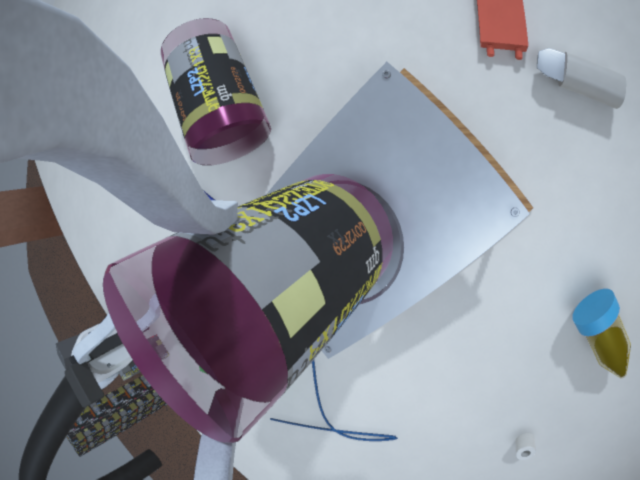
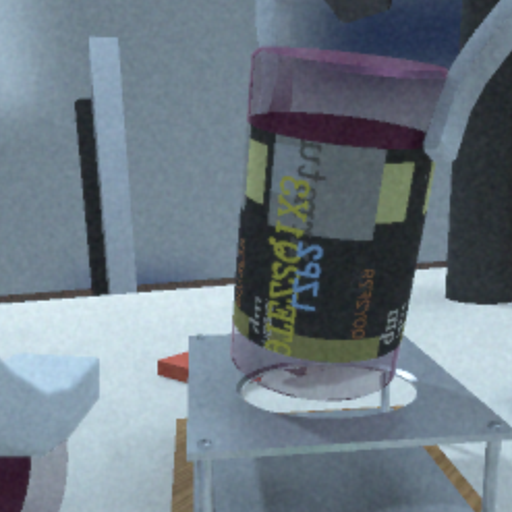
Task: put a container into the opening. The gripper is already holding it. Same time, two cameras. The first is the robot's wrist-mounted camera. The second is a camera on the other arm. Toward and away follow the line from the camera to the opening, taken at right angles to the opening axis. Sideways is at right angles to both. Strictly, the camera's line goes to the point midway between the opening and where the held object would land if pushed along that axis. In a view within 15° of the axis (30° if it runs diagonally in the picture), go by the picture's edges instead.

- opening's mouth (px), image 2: [328, 384]
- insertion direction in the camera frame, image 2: [0.02, 0.96, 0.28]
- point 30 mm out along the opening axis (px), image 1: [316, 257]
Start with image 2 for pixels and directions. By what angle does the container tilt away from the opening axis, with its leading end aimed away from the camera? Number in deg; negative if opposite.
10.5
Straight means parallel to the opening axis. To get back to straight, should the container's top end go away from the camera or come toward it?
Away
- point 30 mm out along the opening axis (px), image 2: [328, 310]
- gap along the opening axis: 8 mm
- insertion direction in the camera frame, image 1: [0.46, -0.16, 0.87]
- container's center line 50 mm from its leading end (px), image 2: [328, 239]
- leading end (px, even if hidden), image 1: [335, 233]
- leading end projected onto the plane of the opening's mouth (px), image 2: [312, 381]
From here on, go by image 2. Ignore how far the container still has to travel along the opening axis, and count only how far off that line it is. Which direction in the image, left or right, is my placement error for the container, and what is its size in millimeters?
Left, 6 mm
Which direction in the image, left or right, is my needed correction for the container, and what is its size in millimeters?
Right, 6 mm
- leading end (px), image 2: [312, 361]
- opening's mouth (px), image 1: [340, 245]
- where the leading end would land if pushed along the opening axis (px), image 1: [341, 231]
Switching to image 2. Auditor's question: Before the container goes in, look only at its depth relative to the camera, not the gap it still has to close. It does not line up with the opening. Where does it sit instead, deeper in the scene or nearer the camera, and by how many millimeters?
Deeper in the scene, 5 mm
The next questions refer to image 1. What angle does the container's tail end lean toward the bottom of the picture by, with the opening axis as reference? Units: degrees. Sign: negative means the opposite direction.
8.2
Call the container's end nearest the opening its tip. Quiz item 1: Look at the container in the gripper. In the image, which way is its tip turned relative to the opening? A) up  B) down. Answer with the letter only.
A
